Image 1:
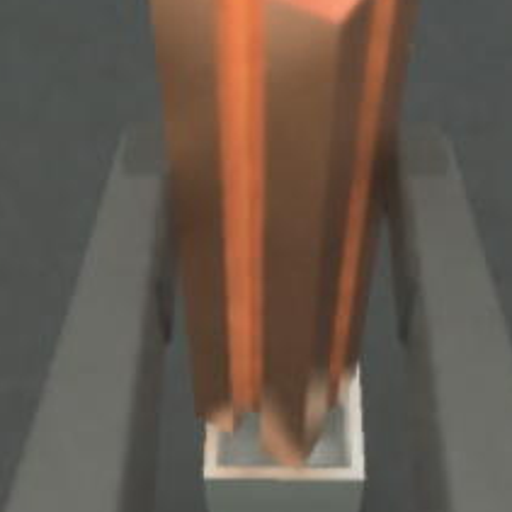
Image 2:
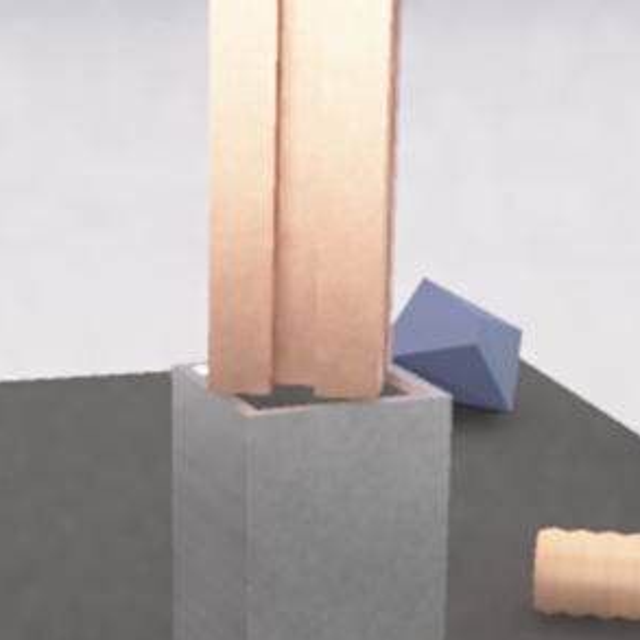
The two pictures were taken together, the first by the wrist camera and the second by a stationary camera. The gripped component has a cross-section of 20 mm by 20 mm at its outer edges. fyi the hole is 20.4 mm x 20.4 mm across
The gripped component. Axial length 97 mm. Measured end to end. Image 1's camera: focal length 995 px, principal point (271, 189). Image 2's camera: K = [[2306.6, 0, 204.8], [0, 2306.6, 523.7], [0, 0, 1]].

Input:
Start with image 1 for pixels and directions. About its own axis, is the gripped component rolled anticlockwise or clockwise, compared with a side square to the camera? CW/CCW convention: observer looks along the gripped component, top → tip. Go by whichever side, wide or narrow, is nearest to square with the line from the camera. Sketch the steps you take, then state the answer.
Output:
Across its tip, its midline runs from (226, 369) to (329, 422)
Square to the camera, that would run from (218, 393) to (335, 397)
So it's rolled about 28° clockwise
Answer: Clockwise
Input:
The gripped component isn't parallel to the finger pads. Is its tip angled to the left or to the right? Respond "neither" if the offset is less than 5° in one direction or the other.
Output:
neither
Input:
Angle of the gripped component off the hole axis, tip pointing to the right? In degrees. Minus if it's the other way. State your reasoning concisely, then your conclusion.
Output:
Tip at (277, 395)
50 mm back along its center line: (283, 221)
If it were straight, that would be at (278, 216)
The difference has a component of 4.6 px to the right
At about 7.65 px/mm, that's 4.6 / 7.65 = 0.6 mm
Its top leans asin(0.6 / 50) = 1° that way, so its tip points to the left
Answer: -1
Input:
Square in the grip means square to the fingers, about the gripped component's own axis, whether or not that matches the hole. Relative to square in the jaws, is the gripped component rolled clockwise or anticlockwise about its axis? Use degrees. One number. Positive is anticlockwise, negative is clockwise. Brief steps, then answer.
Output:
Across its tip, its midline runs from (226, 369) to (329, 422)
Square in the fingers, that would run from (218, 394) to (335, 396)
So it's rolled about 29° clockwise
Answer: -29
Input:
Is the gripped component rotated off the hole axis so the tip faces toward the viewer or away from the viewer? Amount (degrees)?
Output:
Away, 1°
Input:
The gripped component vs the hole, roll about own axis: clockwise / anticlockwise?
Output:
Clockwise
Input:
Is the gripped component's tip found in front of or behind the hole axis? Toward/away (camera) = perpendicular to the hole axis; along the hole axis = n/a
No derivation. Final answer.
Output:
Behind
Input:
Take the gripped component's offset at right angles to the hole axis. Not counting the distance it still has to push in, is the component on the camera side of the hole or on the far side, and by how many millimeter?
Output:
On the far side, 1.3 mm.
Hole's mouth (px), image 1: (284, 405)
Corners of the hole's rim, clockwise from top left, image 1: (226, 352), (342, 352), (346, 462), (221, 461)
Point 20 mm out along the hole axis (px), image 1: (285, 345)
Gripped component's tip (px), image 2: (301, 376)
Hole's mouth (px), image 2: (308, 379)
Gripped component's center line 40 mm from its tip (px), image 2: (309, 39)
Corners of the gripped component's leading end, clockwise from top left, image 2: (231, 354), (390, 361), (377, 399), (207, 391)
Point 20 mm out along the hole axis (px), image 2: (310, 216)
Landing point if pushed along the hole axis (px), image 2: (301, 383)
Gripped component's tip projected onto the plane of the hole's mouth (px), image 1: (277, 397)
